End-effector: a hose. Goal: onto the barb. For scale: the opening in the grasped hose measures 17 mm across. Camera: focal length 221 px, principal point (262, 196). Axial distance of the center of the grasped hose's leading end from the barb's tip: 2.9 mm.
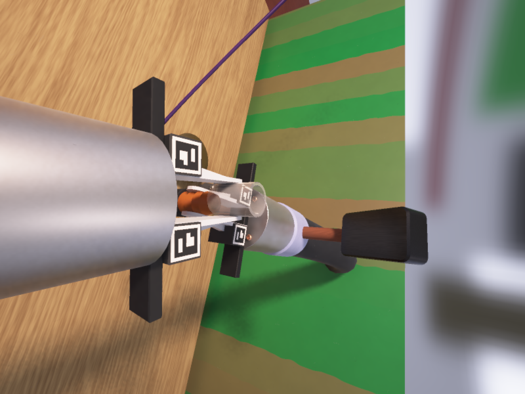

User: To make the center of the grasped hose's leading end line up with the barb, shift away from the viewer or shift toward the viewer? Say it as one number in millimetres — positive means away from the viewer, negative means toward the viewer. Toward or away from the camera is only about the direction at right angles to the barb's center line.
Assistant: -0.1
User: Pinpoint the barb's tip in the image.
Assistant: (214, 203)
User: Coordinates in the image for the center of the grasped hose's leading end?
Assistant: (218, 199)
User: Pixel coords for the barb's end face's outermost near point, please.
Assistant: (207, 203)
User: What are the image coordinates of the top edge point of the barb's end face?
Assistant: (214, 193)
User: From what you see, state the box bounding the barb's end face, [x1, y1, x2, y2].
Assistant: [207, 193, 220, 213]
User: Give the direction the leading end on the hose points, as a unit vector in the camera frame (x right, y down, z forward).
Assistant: [-0.86, 0.00, 0.51]
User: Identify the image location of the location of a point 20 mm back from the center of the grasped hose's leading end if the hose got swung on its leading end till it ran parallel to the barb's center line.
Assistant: (242, 199)
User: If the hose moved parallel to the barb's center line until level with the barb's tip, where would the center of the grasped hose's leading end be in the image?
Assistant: (214, 199)
